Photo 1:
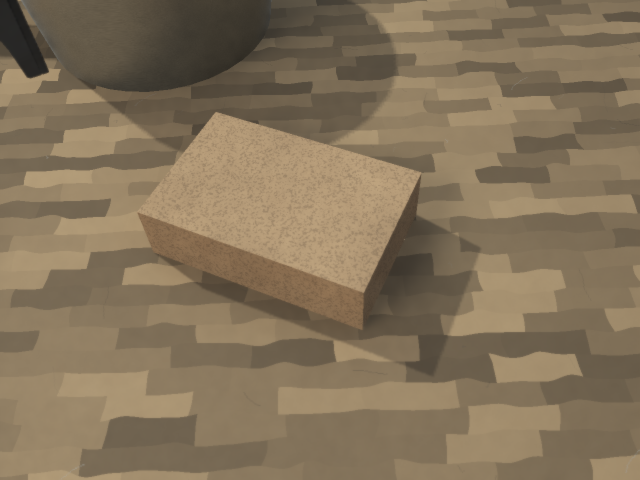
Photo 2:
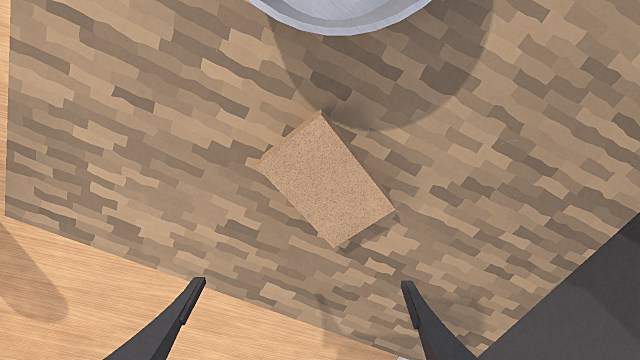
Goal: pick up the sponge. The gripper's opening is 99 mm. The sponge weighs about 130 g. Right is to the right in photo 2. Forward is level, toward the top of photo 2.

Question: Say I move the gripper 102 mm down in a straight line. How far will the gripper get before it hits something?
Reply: About 92 mm
